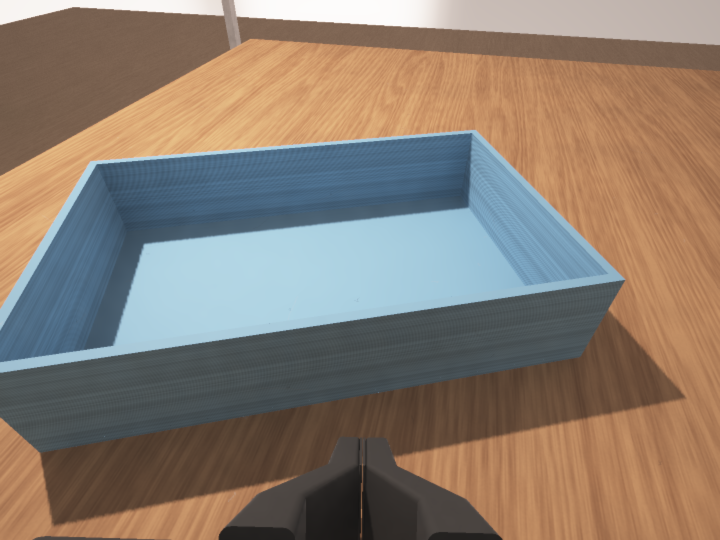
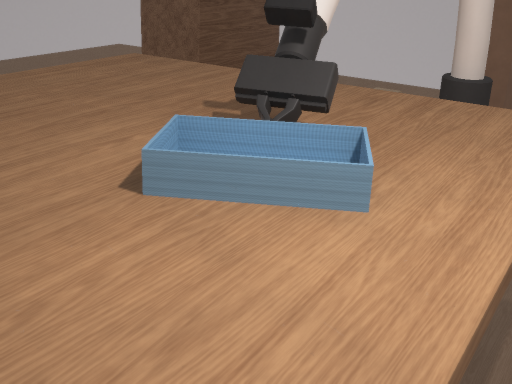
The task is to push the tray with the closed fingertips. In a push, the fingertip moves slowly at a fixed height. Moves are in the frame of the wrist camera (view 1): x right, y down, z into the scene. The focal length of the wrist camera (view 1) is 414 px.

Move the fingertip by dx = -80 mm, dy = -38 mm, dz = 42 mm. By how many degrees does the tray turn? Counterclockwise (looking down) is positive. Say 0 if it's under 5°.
-19

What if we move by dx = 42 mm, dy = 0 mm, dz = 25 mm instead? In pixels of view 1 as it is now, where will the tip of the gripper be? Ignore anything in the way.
(477, 440)

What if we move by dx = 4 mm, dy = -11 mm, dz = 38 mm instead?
(371, 400)

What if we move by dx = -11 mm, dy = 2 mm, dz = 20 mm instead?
(330, 451)

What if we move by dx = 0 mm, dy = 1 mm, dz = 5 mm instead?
(362, 468)

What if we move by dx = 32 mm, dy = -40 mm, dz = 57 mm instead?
(434, 320)
